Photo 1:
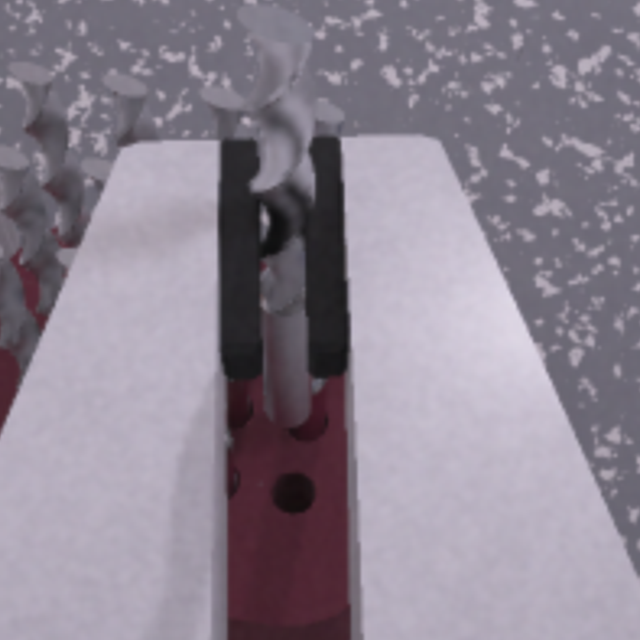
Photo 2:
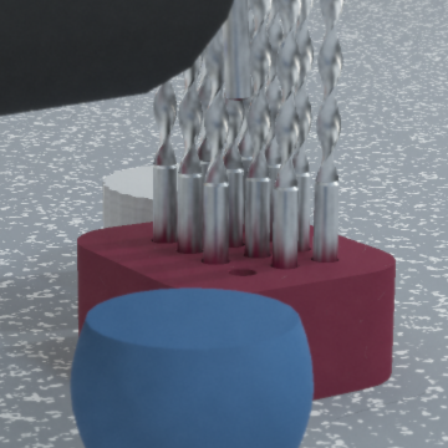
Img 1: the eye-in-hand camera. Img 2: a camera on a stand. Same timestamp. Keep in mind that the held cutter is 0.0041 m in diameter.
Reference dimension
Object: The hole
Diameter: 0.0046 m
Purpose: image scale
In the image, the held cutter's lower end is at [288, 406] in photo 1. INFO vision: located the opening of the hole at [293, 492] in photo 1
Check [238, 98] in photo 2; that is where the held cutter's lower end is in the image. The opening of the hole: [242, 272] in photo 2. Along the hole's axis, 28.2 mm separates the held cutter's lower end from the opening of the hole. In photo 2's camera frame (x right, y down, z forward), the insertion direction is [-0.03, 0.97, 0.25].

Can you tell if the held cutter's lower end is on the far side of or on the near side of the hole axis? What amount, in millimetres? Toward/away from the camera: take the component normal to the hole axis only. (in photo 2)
0.5 mm to the near side

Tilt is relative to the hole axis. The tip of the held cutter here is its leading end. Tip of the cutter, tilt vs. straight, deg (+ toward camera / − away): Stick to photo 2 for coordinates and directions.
-3.2°

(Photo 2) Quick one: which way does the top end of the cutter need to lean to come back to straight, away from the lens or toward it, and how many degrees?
Away from the lens, 3.2°

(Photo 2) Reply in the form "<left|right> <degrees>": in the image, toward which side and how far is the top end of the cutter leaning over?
left 3.3

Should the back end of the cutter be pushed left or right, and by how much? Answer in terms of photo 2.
Right, 3.3°
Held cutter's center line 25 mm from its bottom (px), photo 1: [285, 310]
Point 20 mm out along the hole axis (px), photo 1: [291, 427]
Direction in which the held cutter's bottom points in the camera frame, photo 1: [0.07, 0.42, 0.90]
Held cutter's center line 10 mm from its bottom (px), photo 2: [235, 34]
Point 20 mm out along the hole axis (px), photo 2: [244, 149]
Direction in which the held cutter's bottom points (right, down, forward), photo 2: [0.03, 0.95, 0.31]
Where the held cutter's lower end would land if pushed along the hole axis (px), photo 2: [236, 272]
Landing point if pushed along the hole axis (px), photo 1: [290, 502]
